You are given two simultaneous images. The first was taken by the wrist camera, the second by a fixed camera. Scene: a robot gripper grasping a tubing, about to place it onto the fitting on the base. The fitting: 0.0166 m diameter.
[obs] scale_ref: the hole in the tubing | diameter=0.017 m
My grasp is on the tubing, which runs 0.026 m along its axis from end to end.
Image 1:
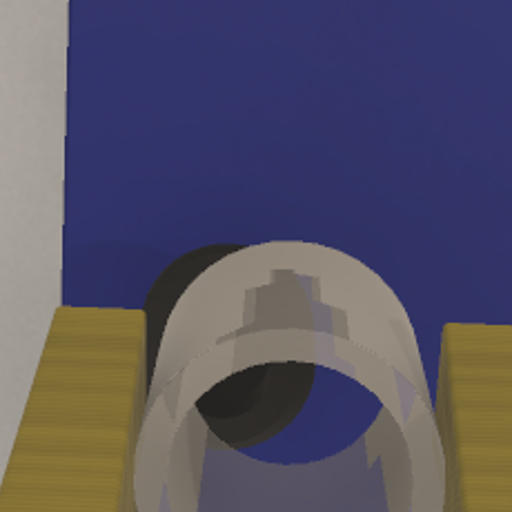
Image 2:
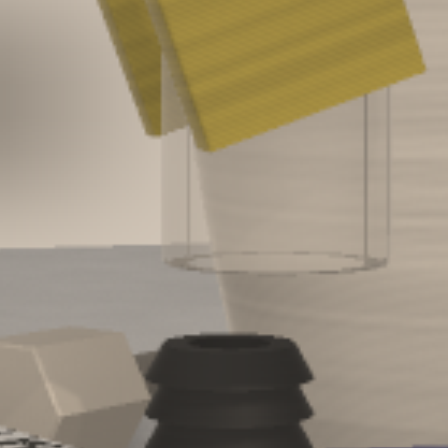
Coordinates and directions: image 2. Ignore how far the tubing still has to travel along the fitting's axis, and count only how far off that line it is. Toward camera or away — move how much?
4.9 mm away from the camera.
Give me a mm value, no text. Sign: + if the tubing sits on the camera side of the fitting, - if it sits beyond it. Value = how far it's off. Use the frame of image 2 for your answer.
4.9
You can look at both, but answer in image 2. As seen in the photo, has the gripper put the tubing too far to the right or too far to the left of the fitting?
It has put it too far to the right.
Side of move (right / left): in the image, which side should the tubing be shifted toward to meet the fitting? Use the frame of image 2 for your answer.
Left
